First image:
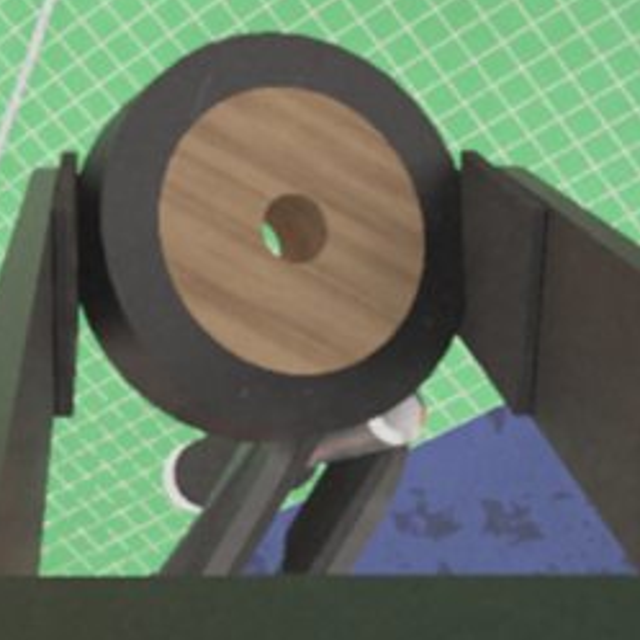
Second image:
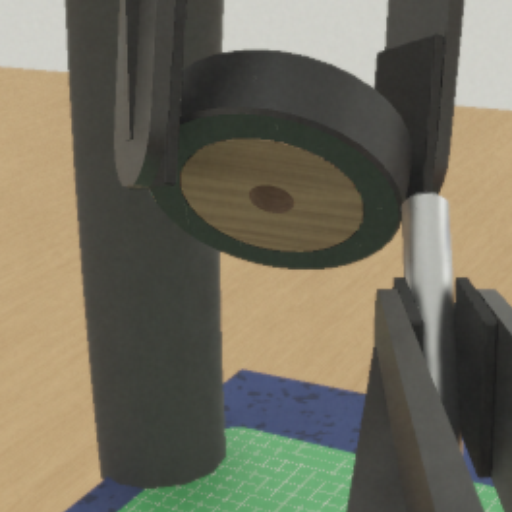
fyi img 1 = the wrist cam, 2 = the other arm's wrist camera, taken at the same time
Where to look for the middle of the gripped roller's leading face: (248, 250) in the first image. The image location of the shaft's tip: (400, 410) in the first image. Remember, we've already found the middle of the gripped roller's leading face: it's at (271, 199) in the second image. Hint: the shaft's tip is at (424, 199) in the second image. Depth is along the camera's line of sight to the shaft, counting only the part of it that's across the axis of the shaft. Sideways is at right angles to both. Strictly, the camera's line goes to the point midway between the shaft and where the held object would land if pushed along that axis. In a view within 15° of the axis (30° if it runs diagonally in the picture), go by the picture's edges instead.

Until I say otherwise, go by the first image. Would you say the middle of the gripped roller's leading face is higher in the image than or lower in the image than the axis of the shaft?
higher
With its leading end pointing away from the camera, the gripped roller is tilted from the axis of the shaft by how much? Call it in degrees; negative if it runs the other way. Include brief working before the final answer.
If it were straight, the gripped roller would be seen about 18° from end-on
It's seen about 27° from end-on
Its tail end leans 27 - 18 = 9° away from the camera, so its leading end points toward the camera
=> -9
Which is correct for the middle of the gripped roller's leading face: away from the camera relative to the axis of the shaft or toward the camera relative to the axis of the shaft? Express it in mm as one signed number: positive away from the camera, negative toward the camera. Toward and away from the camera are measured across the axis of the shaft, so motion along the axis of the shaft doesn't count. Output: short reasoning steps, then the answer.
The first image: leading end at (248, 250), shaft at (400, 410)
The second image: leading end at (271, 199), shaft at (424, 199)
Let g be the gap along the axis, d the offset away from the first image's camera, and s the offset downward in the first image
s ≈ -27.7 mm
In the first image it looks -11.5 mm out along the axis: 0.34 g + 0.92 d + 0.19 s = -11.5
In the second image it looks 1.8 mm out along the axis: 0.85 g - 0.45 d + 0.26 s = 1.8
Solving: g = 5.9 mm, d = -8.9 mm
=> -8.9
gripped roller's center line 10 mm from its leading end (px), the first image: (282, 234)
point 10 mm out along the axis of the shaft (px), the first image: (426, 402)
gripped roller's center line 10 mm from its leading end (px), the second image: (281, 156)
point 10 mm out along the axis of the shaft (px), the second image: (422, 152)
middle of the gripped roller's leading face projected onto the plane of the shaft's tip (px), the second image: (271, 227)
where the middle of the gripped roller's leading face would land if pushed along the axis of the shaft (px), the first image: (238, 259)
